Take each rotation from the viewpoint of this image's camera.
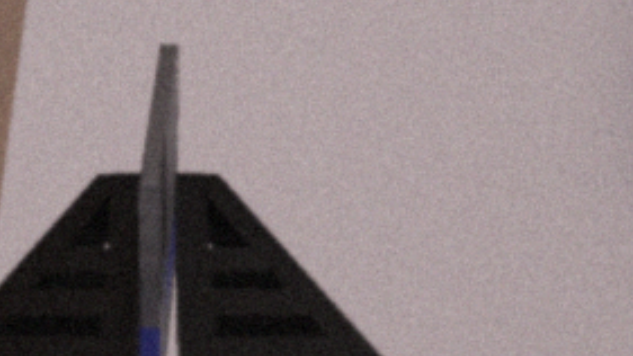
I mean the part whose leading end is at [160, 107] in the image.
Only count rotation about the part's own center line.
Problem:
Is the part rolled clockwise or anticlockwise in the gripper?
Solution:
Clockwise
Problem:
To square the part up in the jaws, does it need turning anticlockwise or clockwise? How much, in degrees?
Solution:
4.9° anticlockwise
